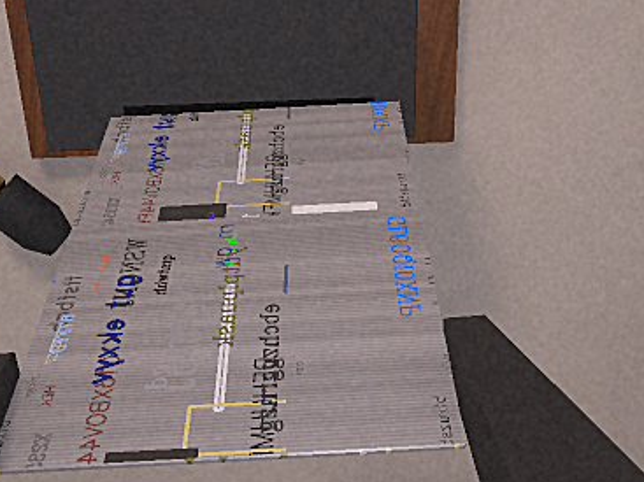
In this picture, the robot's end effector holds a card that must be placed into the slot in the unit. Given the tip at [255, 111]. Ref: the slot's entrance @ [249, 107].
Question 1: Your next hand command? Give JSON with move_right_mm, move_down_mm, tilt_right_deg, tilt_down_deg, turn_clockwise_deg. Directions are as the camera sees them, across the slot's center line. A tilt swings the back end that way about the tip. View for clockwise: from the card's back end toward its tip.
{"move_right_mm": -1.9, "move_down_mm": 8.0, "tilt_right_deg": 2, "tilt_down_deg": -11, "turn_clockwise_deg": 2}
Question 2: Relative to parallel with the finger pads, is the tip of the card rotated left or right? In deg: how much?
right, 2°
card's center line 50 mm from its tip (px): [241, 269]
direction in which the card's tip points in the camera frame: [-0.03, -0.60, 0.80]
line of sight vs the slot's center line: 16°
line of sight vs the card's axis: 27°
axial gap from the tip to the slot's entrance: 0.0312 m
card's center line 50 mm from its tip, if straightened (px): [249, 211]
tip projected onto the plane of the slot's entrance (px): [257, 71]
